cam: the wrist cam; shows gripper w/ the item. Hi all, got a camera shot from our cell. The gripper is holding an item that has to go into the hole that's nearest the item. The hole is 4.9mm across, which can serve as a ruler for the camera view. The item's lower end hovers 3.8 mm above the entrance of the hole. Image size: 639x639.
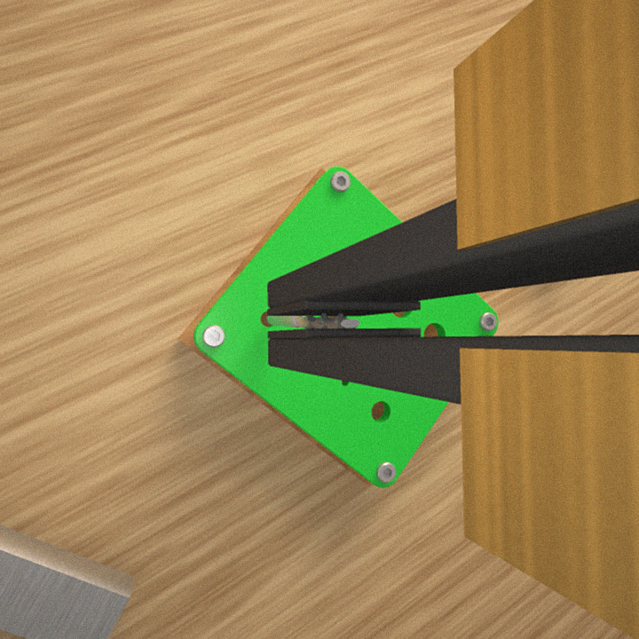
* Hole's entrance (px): (268, 318)
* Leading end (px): (273, 318)
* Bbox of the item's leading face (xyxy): [266, 312, 279, 325]
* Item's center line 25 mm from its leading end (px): (297, 320)
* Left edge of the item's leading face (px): (266, 318)
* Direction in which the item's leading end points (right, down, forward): [-0.33, -0.02, 0.94]
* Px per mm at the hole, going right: 3.3
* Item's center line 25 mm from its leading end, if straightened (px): (294, 316)
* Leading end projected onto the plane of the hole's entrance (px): (270, 318)
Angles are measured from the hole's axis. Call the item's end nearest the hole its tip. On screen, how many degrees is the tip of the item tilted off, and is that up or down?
2°, up
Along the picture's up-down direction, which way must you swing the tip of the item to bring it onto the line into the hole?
Downward
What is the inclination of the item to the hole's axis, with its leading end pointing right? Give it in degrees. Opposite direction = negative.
-1
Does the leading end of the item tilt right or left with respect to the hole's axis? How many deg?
1° left
